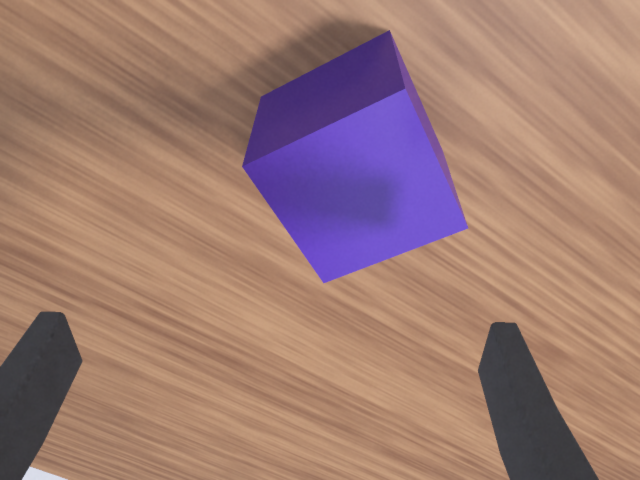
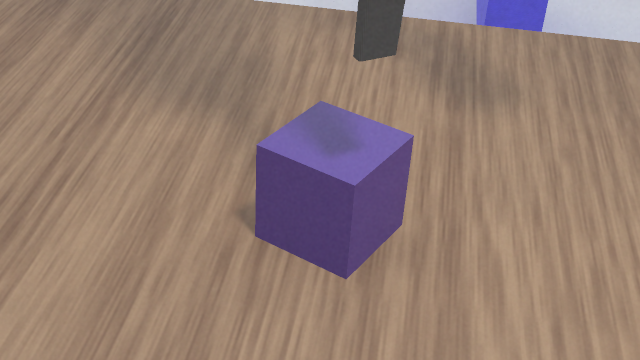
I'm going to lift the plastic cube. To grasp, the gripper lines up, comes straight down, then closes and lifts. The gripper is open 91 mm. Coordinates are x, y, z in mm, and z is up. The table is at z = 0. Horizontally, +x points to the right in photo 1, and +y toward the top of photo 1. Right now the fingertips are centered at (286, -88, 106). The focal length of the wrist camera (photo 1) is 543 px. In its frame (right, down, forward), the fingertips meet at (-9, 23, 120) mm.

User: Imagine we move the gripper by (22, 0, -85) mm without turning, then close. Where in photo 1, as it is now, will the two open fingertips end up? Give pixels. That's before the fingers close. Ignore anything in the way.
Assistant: (232, 154) and (495, 160)

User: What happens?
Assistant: It's held firmly, and lifts cleanly.
